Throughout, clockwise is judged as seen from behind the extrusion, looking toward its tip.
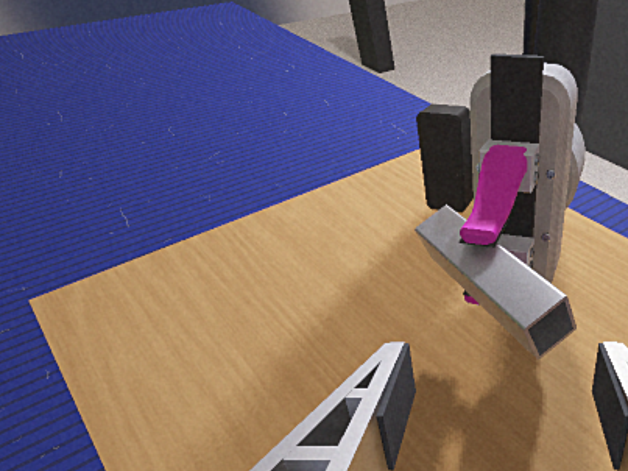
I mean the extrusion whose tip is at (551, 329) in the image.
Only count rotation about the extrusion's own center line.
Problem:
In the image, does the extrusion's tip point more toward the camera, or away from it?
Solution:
toward

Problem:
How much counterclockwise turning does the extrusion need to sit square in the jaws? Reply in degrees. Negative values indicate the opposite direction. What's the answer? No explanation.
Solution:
23
